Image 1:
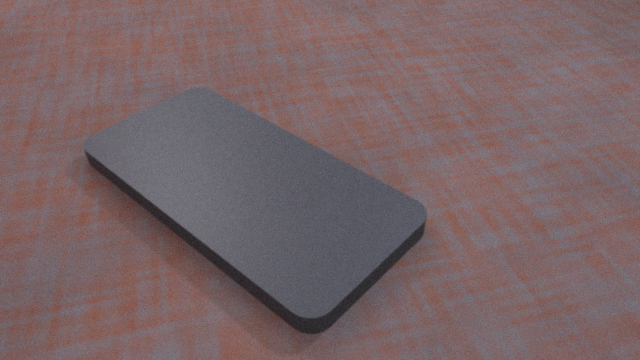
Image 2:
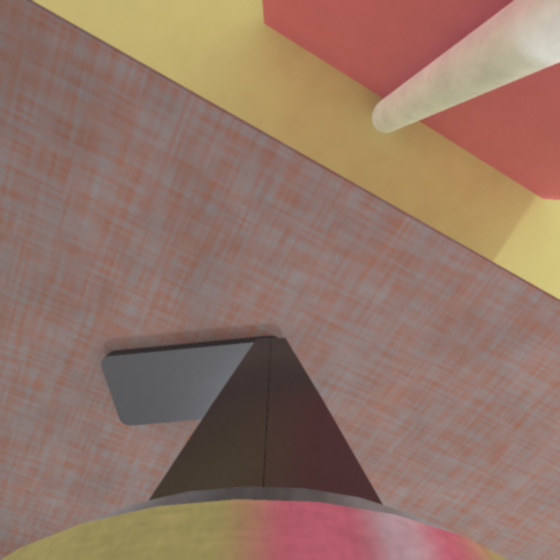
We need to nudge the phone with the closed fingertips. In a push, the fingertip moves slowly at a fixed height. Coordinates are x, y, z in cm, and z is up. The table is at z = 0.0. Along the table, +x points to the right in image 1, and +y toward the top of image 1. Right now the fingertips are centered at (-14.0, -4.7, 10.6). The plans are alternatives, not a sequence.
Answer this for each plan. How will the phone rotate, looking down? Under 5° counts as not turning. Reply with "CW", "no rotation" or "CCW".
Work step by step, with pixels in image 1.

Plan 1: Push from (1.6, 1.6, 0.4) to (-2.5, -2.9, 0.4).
Center of mass: (242, 182)
Path: (338, 120) to (244, 180)
The line of the push goes through the center of mass.
That leaves almost no lever to turn it.
Answer: no rotation

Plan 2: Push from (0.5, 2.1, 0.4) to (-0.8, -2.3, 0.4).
Center of mass: (242, 182)
Path: (316, 115) to (285, 170)
Looking along the push, its line passes 1.5 cm left of the center of mass.
Pushing on the left turns it clockwise.
Answer: CW

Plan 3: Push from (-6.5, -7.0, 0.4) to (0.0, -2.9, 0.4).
Center of mass: (242, 182)
Path: (124, 252) to (303, 180)
Looking along the push, its line passes 1.3 cm right of the center of mass.
Pushing on the right turns it counterclockwise.
Answer: CCW
